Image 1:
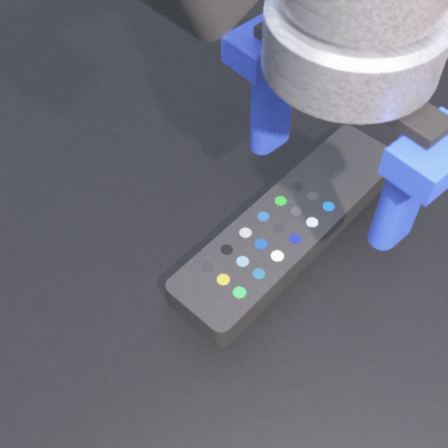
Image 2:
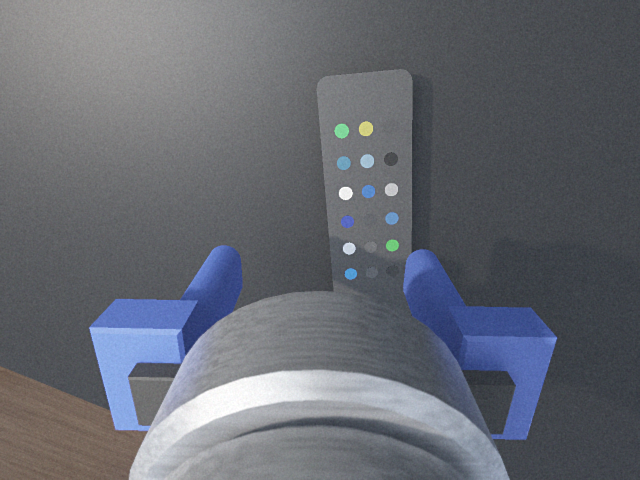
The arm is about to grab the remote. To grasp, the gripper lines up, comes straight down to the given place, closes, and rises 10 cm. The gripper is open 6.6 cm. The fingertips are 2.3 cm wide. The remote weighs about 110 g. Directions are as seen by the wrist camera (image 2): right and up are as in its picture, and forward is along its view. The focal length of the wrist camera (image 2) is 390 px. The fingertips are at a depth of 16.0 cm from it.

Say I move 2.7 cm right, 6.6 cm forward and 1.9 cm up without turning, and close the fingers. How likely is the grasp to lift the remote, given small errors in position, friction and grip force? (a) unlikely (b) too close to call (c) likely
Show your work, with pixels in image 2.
Open fingertips: [311, 228] and [425, 231]
Their height above the table: 0.7 cm
Way in: clear.
The fingers overlap it by 1.1 cm from their tips.
Width at the pads: 4.6 cm
Once gripped, the pads press on it about 5° from head-on.
Weight: about 110 g
Center of mass: [368, 234], 0.2 cm horizontally from the middle of where it's gripped
The pads can hold that.
Answer: c

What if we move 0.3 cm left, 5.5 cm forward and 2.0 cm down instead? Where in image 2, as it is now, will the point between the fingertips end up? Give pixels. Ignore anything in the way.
[317, 299]

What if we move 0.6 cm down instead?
[323, 287]

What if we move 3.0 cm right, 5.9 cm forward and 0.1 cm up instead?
[375, 260]

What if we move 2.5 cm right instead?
[384, 271]
